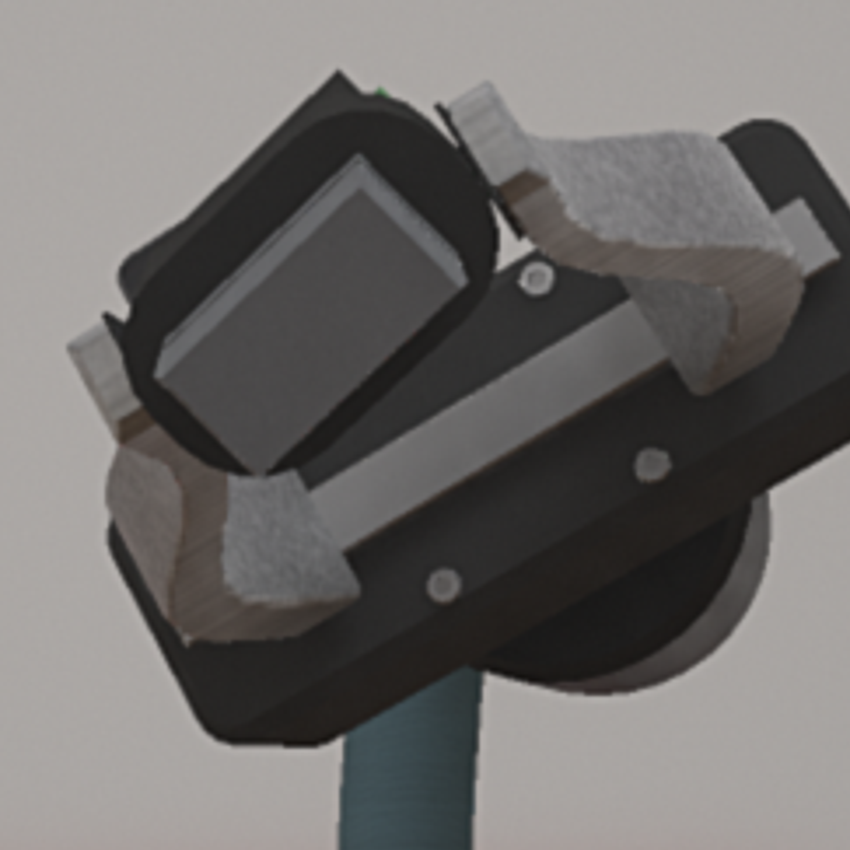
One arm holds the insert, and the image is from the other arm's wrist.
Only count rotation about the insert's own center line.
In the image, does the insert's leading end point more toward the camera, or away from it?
toward
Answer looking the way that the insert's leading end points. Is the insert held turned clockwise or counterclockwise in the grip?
clockwise
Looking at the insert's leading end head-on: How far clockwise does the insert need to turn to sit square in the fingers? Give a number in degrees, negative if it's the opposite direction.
12
